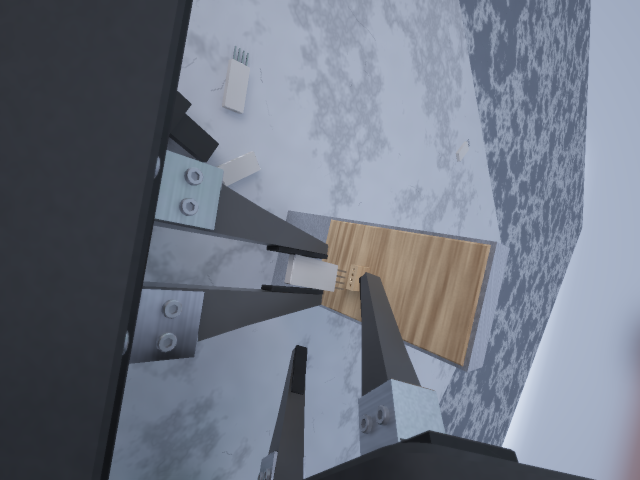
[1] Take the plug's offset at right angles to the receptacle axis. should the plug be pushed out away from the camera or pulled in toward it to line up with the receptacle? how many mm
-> pushed out away from the camera, 5.5 mm

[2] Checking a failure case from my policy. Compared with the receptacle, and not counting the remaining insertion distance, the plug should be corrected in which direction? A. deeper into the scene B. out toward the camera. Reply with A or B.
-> A

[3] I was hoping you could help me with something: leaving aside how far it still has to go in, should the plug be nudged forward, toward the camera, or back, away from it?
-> back

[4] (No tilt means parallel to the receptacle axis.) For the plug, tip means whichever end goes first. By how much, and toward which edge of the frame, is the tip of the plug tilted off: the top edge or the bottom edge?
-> 4° toward the bottom edge

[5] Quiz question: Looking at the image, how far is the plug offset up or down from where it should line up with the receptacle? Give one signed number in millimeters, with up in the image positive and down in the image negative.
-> -1.8 mm

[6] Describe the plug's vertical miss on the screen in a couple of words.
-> Too far down

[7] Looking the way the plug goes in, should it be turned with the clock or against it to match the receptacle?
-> With it

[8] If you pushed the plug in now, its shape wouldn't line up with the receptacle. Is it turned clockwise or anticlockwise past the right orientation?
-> It's turned anticlockwise past it.

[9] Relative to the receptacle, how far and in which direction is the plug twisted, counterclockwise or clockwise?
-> It's twisted 9° counterclockwise.
